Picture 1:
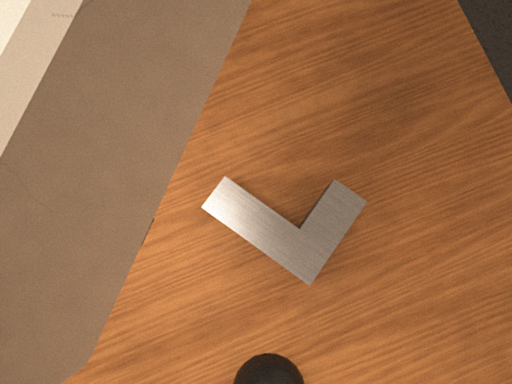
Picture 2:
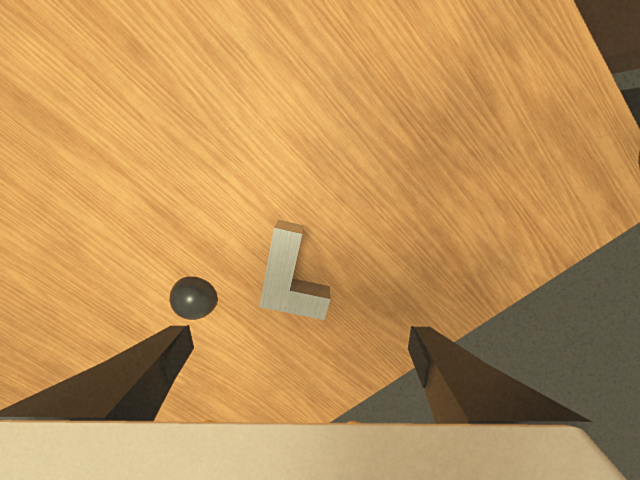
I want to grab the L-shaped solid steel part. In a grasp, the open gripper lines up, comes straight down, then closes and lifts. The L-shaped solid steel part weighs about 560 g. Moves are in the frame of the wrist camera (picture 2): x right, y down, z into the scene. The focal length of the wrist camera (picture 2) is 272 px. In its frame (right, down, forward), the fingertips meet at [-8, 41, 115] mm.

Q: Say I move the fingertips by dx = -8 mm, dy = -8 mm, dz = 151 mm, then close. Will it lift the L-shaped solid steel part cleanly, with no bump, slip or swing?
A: Yes.
